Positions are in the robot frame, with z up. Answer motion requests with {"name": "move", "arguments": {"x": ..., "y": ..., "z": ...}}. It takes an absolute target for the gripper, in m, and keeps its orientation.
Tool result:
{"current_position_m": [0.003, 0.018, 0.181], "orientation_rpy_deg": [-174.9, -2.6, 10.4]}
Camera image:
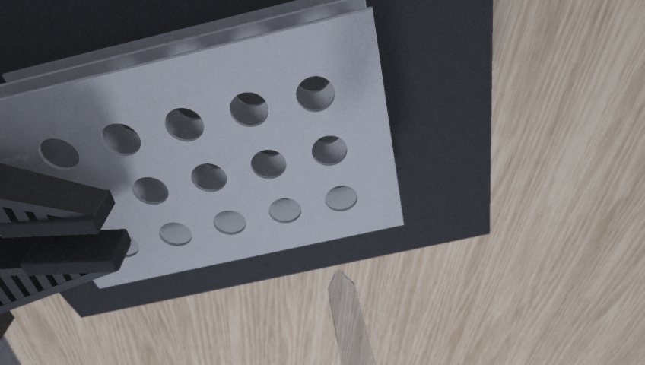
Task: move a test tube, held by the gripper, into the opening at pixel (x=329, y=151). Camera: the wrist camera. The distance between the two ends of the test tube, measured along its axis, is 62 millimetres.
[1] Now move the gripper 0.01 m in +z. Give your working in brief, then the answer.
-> Now at [0.003, 0.018, 0.181]
Move by [0.000, 0.000, 0.010]
x: 0.003 + 0.000 = 0.003
y: 0.018 + 0.000 = 0.018
z: 0.181 + 0.010 = 0.191
Answer: {"name": "move", "arguments": {"x": 0.003, "y": 0.018, "z": 0.191}}
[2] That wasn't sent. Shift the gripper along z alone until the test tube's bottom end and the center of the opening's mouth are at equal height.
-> {"name": "move", "arguments": {"x": 0.003, "y": 0.018, "z": 0.146}}
